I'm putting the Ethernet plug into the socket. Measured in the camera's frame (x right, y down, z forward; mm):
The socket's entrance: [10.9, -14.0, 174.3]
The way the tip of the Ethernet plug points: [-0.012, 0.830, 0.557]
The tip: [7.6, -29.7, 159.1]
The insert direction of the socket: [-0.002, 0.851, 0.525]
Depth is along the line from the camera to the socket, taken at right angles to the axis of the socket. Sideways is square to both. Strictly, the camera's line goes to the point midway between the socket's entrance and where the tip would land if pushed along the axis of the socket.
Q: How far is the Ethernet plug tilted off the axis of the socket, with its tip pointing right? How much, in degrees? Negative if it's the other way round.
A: -1
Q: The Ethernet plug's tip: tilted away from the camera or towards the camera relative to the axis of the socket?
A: Away
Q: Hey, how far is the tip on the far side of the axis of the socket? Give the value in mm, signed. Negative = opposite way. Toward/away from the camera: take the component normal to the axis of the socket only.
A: -5.0
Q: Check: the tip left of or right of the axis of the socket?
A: Left
